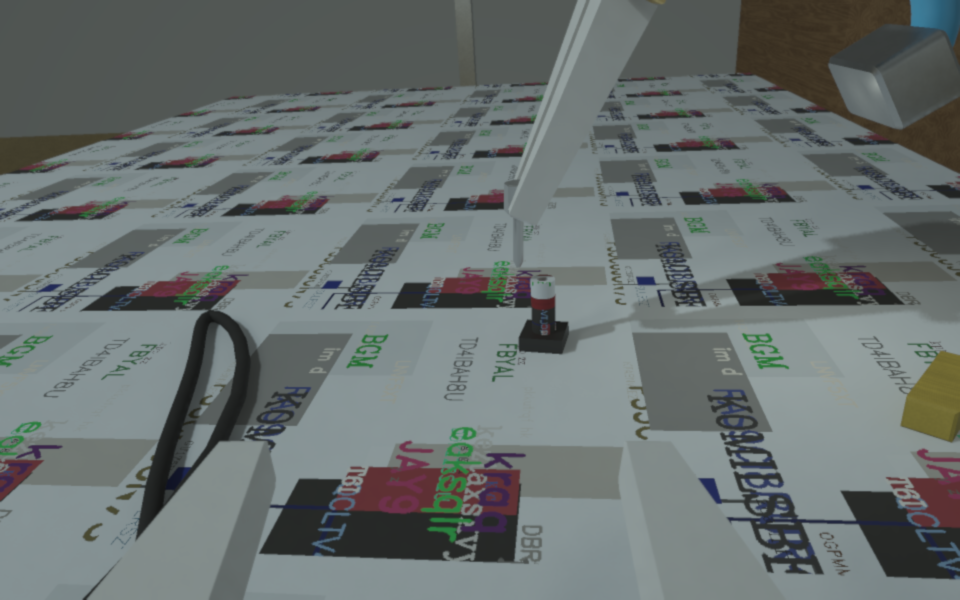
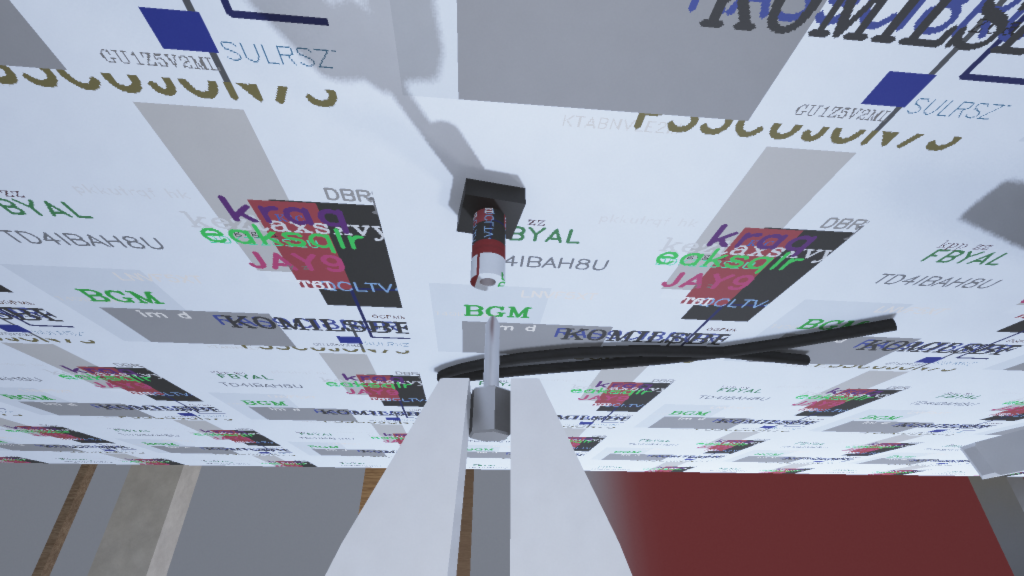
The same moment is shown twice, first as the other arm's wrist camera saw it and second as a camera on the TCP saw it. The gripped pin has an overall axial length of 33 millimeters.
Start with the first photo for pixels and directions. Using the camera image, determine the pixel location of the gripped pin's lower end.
[518, 266]
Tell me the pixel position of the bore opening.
[542, 278]
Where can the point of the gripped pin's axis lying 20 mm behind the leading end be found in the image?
[518, 216]
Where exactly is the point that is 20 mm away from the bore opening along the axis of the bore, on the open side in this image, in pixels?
[541, 230]
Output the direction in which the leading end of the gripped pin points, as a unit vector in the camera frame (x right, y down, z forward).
[0.02, 0.92, 0.40]
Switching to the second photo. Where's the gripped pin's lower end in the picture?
[493, 317]
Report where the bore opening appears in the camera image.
[487, 282]
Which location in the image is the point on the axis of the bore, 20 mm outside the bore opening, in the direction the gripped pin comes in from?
[485, 351]
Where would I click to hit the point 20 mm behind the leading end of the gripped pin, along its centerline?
[491, 385]
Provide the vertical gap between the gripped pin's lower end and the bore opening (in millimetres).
6.0
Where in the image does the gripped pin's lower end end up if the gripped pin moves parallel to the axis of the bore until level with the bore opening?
[493, 298]
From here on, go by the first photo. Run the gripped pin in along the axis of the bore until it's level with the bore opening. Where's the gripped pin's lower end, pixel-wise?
[518, 281]
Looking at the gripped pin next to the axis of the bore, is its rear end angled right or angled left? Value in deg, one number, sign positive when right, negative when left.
2
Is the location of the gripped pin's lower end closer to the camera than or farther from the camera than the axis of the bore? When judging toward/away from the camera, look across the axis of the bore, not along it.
closer
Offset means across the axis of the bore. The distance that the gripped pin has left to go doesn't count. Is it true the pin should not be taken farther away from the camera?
No
